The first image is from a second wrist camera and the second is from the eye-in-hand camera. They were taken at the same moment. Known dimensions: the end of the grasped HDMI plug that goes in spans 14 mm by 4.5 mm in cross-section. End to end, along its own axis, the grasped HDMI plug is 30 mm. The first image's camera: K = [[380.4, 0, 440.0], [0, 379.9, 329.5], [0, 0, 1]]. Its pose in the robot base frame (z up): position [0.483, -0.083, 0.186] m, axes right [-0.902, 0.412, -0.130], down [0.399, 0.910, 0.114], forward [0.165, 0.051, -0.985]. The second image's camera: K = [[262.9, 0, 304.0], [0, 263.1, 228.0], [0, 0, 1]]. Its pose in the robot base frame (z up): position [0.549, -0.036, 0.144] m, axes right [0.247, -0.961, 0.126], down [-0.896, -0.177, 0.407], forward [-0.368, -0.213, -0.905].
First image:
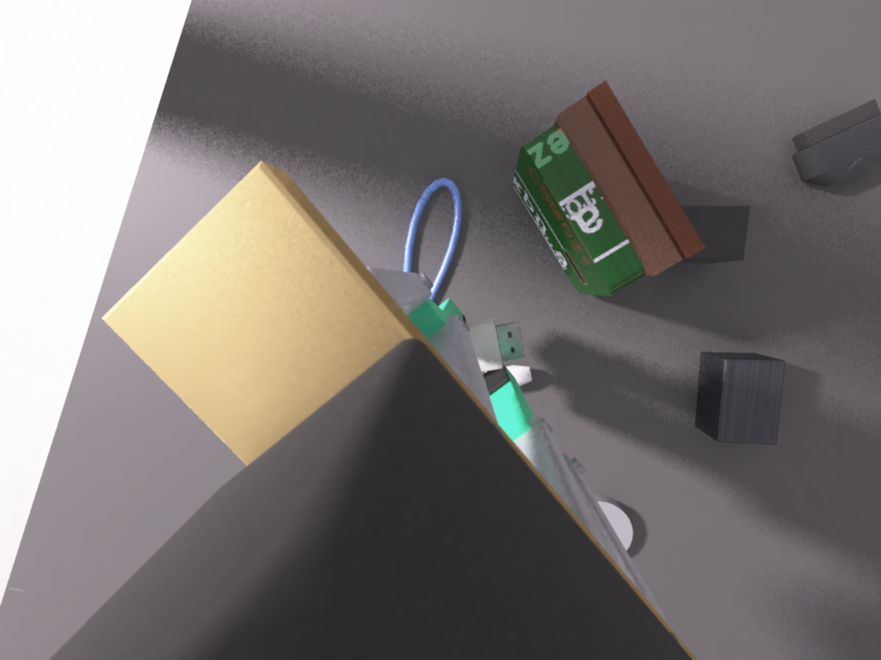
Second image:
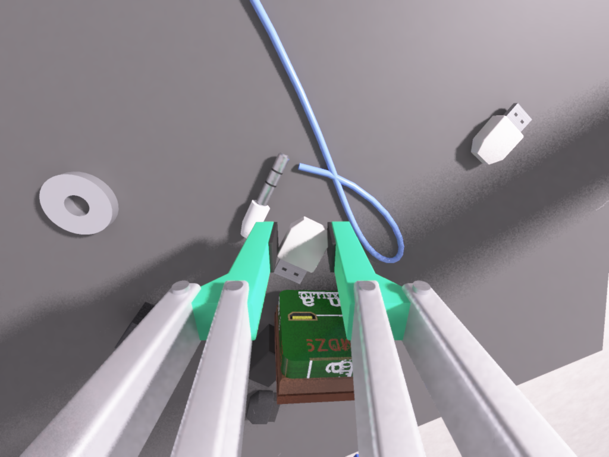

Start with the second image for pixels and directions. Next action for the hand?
Swing the grasped HDMI plug's back end 20° left and 6° to the near side, pivoting on its tip. Turn it 7° counterclockwise, as seen from its back end. Move the grasped HDMI plug 11 mm right and 10 mm to the far side. Then slide it straight in.
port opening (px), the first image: (574, 267)
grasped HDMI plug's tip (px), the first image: (522, 338)
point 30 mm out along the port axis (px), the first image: (508, 307)
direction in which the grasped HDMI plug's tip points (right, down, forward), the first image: [0.97, -0.18, -0.18]
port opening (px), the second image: (302, 316)
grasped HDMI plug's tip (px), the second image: (286, 276)
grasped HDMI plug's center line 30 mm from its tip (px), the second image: (315, 223)
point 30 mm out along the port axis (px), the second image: (309, 271)
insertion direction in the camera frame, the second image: [-0.12, 0.91, 0.39]
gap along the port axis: 32 mm
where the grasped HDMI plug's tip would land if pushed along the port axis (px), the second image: (281, 327)
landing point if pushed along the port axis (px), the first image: (597, 294)
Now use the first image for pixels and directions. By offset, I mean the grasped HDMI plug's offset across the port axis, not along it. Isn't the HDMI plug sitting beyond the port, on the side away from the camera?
No
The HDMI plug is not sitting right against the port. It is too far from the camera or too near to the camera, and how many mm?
Too near to the camera, by 7 mm.
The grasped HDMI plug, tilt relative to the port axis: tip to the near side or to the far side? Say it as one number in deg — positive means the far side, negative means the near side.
0
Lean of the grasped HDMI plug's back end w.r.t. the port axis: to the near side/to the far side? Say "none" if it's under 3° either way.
none
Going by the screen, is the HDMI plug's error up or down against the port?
The error is down on the screen.
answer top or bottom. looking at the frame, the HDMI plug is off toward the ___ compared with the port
bottom
